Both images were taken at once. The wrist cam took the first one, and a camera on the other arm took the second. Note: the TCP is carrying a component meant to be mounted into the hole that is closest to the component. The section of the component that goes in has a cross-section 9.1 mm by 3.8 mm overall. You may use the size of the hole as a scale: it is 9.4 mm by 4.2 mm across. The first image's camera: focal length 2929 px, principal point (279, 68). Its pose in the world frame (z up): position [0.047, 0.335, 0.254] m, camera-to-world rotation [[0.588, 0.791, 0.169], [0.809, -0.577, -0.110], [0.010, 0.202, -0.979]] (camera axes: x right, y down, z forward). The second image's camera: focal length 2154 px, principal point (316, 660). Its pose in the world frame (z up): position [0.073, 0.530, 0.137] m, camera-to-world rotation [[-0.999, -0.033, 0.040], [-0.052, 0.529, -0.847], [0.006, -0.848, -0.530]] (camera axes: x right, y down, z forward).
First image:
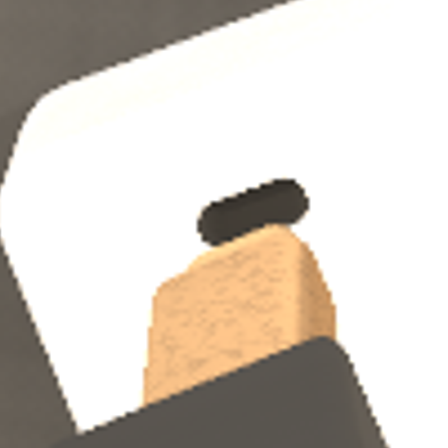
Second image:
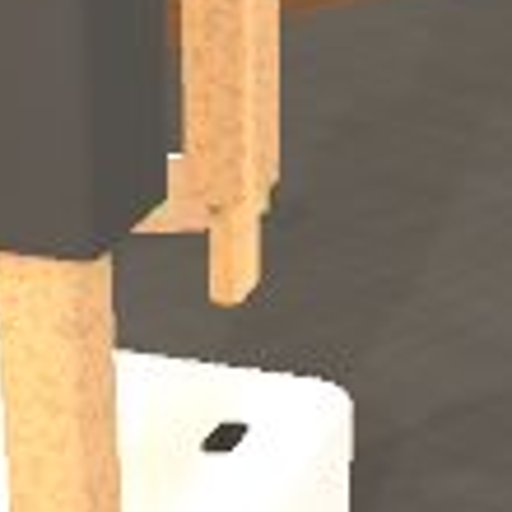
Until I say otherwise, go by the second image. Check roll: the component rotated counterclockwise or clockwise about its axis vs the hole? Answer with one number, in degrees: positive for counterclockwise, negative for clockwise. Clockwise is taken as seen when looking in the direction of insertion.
+2.3
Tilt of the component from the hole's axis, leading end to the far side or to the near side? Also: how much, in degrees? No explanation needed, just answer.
0.0 degrees
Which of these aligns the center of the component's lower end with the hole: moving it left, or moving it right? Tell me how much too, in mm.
1 mm left
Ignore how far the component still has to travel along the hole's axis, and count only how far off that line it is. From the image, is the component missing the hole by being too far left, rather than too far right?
No
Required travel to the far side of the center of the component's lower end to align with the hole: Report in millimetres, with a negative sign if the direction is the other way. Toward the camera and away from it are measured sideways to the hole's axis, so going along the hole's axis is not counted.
0
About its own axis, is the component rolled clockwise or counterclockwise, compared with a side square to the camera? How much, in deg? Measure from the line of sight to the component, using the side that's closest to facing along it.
Unclear from this view: probably between 22.0 degrees clockwise and 6.0 degrees counterclockwise. I'd look again from closer, or from another side.
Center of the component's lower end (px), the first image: (243, 261)
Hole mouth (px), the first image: (252, 213)
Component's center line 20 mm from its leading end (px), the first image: (243, 340)
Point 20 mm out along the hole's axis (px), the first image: (253, 281)
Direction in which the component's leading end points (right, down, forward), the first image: [-0.01, -0.20, 0.98]
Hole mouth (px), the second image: (225, 437)
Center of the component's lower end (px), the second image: (234, 289)
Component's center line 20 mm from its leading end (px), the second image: (231, 117)
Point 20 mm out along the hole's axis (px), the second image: (222, 278)
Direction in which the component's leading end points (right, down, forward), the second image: [-0.01, 0.85, 0.53]
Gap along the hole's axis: 19 mm
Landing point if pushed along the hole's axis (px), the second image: (236, 438)
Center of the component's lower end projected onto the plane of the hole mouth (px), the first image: (244, 200)
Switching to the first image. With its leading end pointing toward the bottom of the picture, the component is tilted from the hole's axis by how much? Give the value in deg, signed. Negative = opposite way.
0.0
